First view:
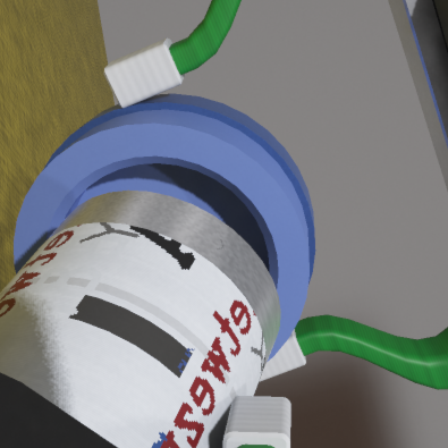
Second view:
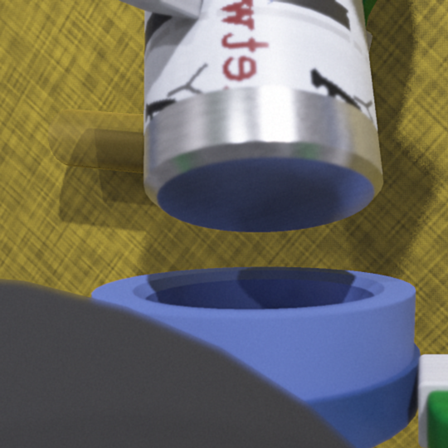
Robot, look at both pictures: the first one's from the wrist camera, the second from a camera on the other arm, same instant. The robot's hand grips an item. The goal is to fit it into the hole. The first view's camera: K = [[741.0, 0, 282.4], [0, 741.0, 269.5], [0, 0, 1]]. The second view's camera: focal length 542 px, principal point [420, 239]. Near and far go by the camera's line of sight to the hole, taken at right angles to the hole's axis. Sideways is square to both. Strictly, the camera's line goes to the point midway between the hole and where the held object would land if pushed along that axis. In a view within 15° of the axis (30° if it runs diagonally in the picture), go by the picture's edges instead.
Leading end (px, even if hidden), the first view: [169, 285]
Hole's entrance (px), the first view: [161, 270]
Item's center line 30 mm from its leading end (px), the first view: [95, 406]
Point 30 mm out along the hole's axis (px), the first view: [131, 339]
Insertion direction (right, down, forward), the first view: [0.02, -0.40, 0.92]
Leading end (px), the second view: [271, 201]
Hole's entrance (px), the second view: [266, 285]
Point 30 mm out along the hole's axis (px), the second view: [268, 140]
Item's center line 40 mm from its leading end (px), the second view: [261, 25]
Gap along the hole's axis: 17.7 mm
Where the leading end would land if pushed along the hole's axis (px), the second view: [270, 291]
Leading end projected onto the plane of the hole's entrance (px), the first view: [183, 250]
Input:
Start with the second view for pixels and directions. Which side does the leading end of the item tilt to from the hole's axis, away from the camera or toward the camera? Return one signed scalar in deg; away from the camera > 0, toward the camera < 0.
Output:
-21
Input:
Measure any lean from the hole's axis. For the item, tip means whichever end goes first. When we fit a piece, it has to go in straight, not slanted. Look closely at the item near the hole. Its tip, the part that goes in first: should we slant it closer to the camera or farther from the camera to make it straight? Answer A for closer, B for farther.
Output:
B
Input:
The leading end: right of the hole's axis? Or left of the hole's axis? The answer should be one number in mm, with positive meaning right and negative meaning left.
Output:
0.8
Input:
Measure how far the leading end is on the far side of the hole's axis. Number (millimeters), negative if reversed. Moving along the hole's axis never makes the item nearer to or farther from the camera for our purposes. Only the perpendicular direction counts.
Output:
-6.7
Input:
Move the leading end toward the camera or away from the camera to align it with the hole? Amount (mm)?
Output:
Away, 6.7 mm
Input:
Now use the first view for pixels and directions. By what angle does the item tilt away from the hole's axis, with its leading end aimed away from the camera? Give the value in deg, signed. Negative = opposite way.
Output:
-20
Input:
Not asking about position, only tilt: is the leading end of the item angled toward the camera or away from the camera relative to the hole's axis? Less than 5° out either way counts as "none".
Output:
Toward
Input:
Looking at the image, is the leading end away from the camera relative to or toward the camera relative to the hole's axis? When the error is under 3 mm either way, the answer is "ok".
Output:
Toward
